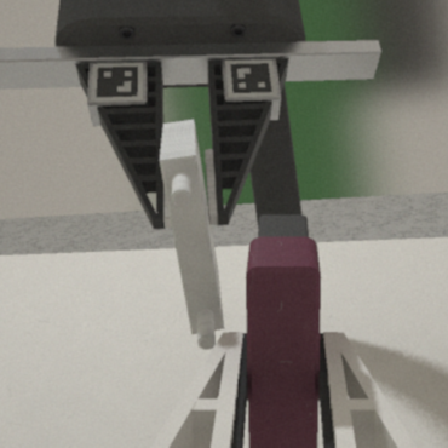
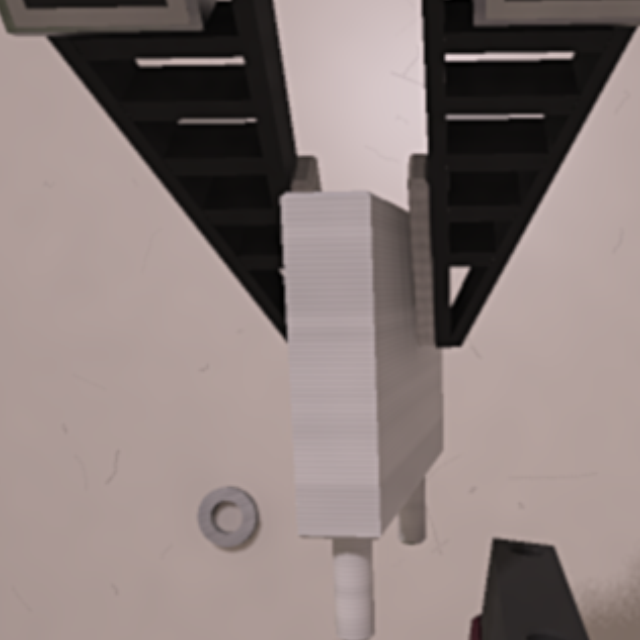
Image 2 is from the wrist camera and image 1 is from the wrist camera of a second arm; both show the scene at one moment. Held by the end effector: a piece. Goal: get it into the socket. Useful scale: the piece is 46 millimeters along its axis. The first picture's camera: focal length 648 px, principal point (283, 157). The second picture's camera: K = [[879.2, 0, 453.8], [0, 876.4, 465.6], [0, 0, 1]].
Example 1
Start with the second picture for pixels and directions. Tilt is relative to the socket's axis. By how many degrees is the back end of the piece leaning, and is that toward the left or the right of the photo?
8°, toward the left.
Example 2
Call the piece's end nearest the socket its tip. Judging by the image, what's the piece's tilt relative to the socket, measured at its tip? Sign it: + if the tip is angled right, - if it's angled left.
8°
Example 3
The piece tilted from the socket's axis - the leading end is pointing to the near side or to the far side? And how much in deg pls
1° to the far side
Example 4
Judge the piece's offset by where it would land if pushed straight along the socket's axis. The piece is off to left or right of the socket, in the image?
Left
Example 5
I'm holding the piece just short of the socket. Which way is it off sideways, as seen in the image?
Left.
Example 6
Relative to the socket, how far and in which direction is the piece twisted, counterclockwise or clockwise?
It's twisted 6° clockwise.
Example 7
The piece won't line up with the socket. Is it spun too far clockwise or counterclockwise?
It's spun 6° too far clockwise.
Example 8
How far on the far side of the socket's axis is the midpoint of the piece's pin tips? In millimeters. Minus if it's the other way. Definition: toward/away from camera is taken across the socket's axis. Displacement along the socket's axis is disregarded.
-9.8
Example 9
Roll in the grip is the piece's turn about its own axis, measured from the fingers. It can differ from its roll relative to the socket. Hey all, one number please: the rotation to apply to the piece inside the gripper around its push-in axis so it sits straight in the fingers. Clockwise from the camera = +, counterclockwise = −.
-6°
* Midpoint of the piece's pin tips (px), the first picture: (194, 274)
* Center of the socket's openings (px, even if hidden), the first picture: (283, 311)
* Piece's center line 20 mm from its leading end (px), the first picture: (193, 236)
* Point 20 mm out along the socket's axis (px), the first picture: (283, 270)
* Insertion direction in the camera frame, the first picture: [0.00, 0.30, -0.95]
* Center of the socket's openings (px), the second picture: (535, 587)
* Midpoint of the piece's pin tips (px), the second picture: (388, 582)
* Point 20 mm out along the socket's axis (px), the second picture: (557, 448)
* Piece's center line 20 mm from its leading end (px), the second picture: (384, 429)
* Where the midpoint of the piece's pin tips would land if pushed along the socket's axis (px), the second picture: (387, 590)
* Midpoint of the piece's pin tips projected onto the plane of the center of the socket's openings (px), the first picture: (193, 276)
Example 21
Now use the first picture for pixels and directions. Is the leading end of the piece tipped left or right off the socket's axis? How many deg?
8° right
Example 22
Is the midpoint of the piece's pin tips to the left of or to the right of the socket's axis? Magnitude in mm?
21.0 mm left
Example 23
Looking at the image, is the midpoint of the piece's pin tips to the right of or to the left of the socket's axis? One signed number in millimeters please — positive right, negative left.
-21.0
